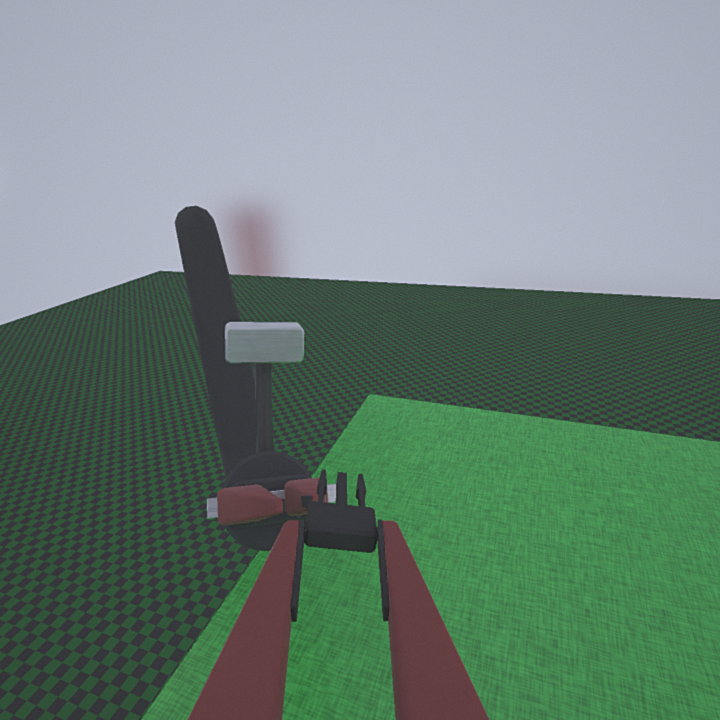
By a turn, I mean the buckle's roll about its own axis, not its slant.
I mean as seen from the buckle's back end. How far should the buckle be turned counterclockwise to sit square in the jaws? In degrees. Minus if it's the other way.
6.9
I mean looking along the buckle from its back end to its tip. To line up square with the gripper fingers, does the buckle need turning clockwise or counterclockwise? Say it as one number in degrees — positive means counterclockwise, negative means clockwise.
6.9
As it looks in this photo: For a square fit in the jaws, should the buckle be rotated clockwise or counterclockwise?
Counterclockwise
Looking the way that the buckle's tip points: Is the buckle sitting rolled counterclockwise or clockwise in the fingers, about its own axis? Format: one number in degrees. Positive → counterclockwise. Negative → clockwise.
-6.9
